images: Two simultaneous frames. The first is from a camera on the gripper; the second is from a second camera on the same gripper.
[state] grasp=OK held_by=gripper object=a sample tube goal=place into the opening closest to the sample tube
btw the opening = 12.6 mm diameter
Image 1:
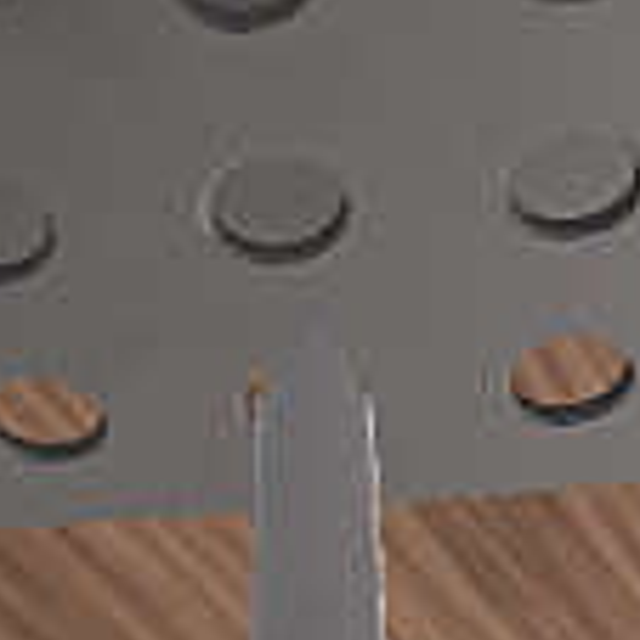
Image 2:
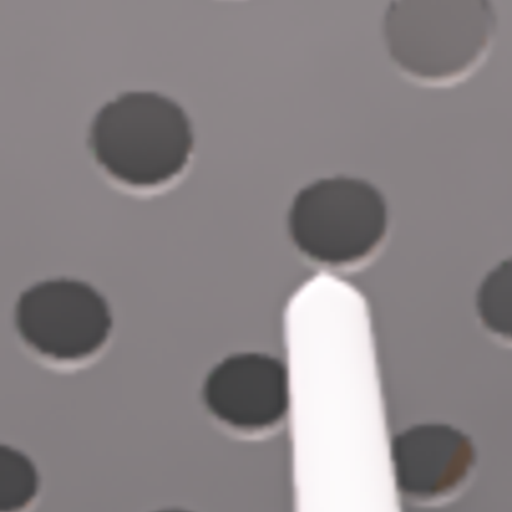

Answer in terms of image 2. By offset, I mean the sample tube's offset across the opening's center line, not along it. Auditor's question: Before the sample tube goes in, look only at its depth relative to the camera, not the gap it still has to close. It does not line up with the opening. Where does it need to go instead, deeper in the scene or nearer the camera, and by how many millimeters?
Deeper in the scene, 0.9 mm
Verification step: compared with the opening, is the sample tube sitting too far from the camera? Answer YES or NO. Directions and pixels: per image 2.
NO
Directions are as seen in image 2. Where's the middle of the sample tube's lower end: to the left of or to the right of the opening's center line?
Left
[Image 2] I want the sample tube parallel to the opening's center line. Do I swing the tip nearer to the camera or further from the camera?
Further
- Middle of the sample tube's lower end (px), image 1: (311, 339)
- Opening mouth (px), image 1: (274, 211)
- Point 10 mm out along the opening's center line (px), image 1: (274, 288)
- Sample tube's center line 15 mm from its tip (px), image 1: (315, 472)
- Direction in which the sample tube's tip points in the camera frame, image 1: [0.00, -0.55, 0.83]
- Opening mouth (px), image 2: (339, 225)
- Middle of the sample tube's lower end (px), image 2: (323, 283)
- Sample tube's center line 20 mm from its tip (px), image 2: (333, 373)
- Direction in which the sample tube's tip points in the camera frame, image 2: [0.03, -0.48, 0.88]
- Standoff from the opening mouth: 17.6 mm
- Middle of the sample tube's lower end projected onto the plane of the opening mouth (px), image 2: (313, 224)
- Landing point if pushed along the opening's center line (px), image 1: (308, 199)
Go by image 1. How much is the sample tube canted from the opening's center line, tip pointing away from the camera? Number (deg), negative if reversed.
3
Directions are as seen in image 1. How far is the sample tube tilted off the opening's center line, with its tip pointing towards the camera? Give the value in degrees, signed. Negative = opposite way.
-3
